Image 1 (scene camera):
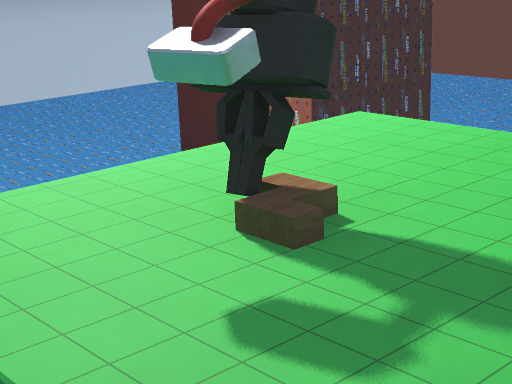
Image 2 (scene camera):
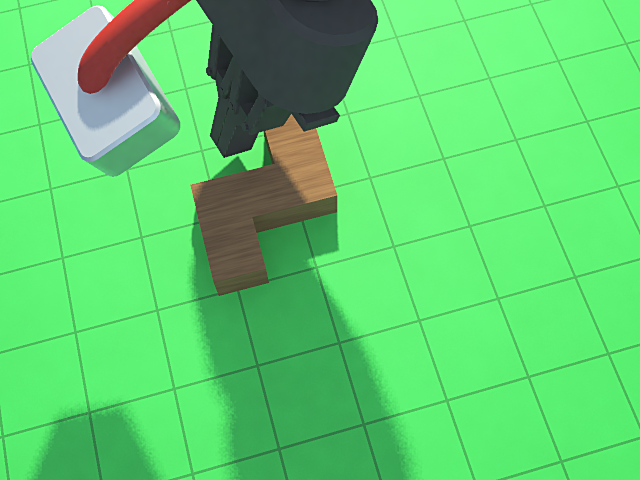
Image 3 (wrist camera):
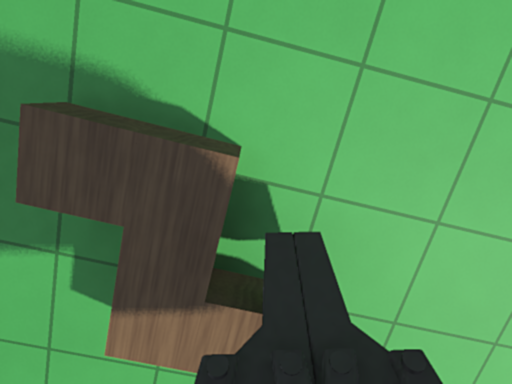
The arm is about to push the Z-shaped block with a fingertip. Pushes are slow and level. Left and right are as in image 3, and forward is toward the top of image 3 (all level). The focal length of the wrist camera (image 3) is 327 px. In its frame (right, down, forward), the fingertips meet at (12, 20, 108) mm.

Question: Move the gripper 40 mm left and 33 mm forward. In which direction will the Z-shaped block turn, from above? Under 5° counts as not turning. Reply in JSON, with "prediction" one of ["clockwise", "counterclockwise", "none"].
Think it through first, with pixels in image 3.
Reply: The push goes from (291, 252) to (160, 154).
In image 3, it goes mostly left.
The center of mass is at (173, 249). Projected to the push's height, it's at (170, 255).
The push's line passes above the center of mass.
Pushing left, above the center of mass, turns it counterclockwise.
Answer: {"prediction": "counterclockwise"}

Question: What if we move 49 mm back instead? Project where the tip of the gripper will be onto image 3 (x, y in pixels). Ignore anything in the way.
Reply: (287, 370)

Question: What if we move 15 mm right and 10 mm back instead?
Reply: (335, 278)
